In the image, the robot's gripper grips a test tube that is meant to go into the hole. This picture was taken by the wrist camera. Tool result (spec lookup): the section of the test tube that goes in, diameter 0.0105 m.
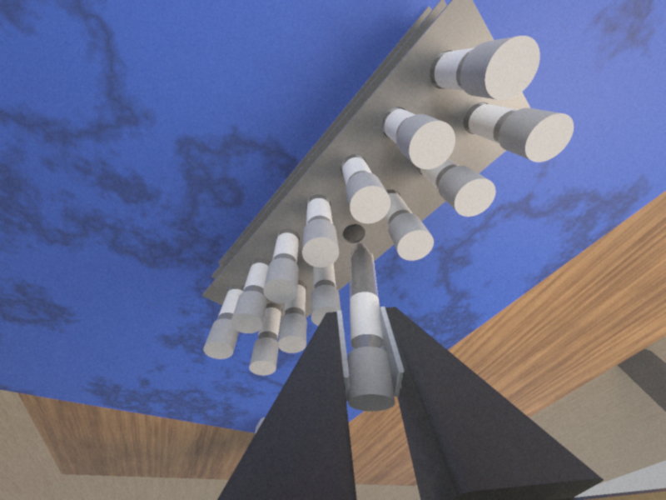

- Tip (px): [360, 244]
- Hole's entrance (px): [353, 233]
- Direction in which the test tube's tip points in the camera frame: [0.04, -0.66, 0.75]
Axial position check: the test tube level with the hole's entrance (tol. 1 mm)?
No
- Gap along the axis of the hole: 10.3 mm
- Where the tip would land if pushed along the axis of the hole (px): [357, 232]
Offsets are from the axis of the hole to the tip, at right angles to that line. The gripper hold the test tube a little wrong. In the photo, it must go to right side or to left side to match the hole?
Left side
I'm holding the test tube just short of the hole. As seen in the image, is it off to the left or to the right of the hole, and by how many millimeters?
To the right, 1.7 mm
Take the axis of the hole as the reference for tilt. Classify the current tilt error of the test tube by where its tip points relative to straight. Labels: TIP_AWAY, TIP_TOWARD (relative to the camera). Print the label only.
TIP_TOWARD
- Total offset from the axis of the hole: 1.7 mm
